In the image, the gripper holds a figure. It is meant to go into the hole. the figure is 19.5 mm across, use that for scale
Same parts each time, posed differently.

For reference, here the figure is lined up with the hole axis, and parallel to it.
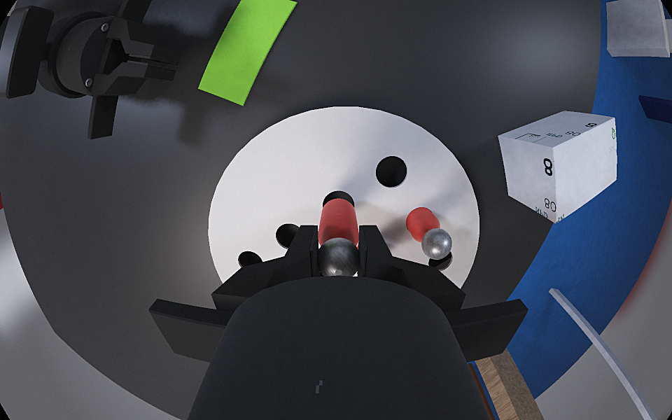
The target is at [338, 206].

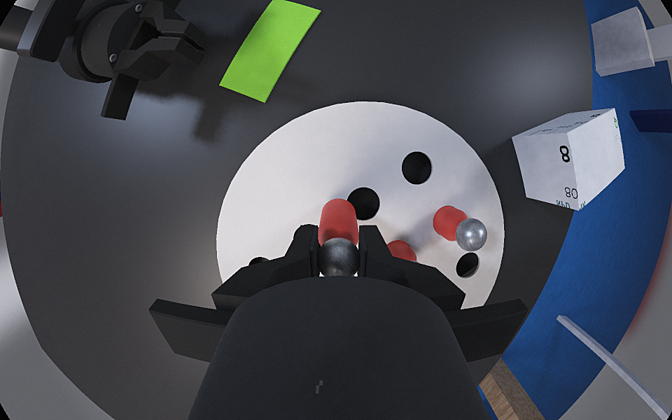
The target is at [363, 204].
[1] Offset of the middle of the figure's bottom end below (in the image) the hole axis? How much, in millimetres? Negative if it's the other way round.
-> 5.2

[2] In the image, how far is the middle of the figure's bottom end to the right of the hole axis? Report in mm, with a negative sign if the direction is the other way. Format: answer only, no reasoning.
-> -14.7

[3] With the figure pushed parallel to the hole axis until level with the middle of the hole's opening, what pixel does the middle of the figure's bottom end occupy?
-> [338, 212]

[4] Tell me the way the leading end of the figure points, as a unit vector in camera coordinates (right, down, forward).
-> [0.00, -0.38, 0.93]

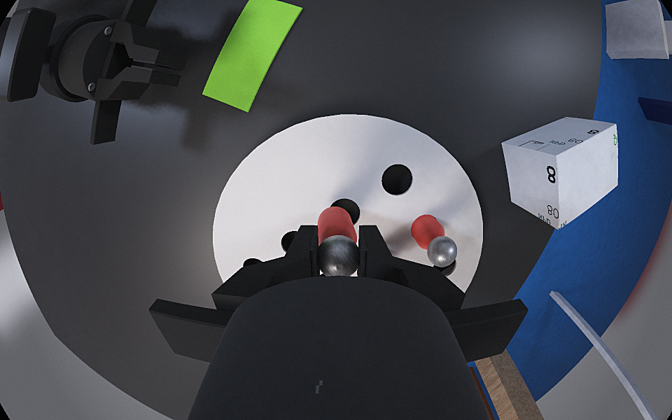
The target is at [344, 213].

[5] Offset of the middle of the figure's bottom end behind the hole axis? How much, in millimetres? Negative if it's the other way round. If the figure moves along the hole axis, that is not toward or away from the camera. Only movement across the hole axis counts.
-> 0.6

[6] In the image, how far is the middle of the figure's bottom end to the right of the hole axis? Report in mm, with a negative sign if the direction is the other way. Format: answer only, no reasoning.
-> -5.9

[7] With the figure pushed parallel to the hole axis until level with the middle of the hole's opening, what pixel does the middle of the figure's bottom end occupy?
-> [334, 214]

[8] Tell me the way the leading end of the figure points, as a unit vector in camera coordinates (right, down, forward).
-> [-0.05, -0.26, 0.97]

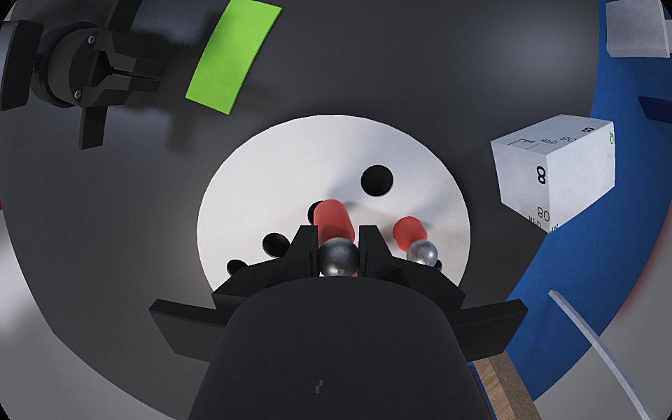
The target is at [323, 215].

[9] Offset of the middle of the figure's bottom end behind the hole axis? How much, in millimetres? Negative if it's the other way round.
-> -5.1

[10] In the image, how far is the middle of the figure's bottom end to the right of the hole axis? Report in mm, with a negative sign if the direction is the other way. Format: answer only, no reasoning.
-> 4.1

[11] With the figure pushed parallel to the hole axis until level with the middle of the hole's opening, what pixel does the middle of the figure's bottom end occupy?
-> [331, 208]

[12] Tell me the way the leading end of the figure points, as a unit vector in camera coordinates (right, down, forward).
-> [-0.10, -0.37, 0.93]

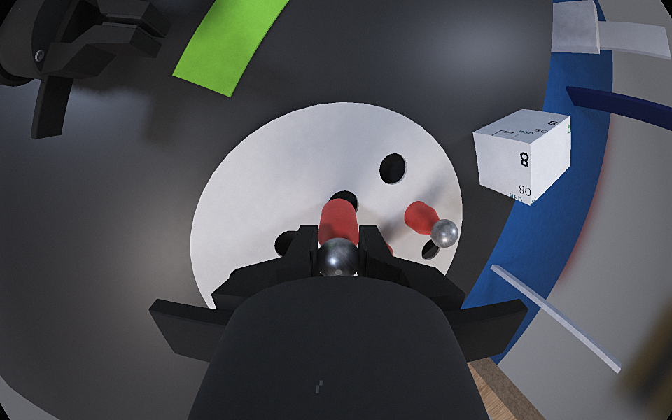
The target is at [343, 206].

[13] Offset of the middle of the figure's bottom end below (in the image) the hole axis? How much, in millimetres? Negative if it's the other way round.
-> 2.0

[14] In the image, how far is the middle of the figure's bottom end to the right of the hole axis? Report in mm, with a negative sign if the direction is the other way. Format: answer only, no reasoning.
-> -4.8

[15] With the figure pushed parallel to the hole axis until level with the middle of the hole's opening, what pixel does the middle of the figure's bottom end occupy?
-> [335, 210]

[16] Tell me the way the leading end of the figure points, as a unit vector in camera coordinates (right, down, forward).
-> [0.00, -0.38, 0.93]

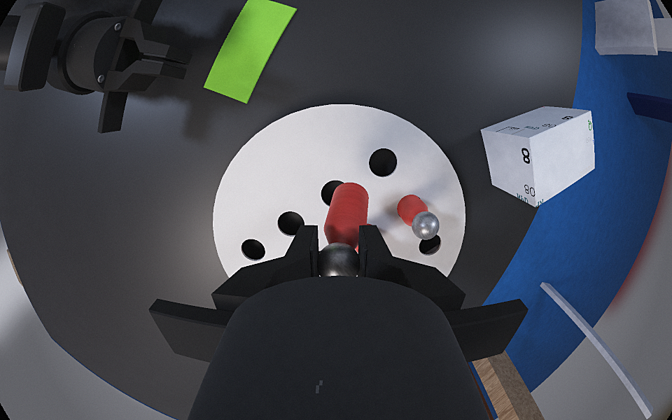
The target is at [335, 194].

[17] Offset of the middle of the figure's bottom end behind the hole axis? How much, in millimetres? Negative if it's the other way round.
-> -7.1

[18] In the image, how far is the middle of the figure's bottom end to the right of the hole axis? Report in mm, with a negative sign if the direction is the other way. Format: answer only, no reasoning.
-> 9.0

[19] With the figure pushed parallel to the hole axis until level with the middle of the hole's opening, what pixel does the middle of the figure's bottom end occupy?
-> [346, 182]

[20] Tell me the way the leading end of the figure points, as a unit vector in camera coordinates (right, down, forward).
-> [0.14, -0.62, 0.77]

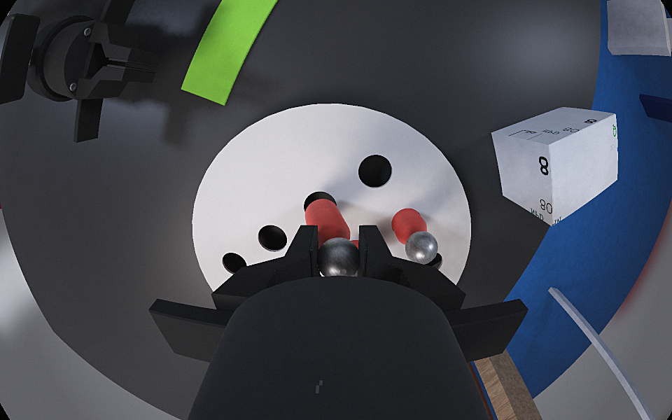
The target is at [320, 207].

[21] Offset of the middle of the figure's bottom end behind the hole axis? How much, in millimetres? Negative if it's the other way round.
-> 0.8

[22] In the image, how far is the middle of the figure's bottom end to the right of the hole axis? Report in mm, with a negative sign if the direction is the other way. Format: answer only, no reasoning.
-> 1.7

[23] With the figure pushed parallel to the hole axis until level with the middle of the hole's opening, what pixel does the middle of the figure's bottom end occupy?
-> [322, 209]

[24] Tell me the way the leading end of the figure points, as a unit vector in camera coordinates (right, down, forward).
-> [-0.20, -0.37, 0.91]

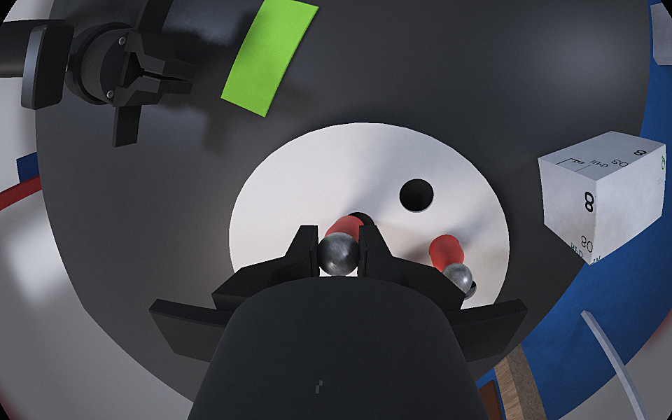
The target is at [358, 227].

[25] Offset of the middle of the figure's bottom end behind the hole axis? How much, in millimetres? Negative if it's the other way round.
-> 2.1

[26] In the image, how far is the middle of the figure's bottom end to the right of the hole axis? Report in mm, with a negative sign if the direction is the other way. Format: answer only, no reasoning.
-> -4.5

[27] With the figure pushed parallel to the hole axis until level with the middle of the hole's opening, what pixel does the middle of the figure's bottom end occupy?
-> [350, 228]

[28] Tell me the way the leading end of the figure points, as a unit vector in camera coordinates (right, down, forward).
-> [0.13, -0.12, 0.98]
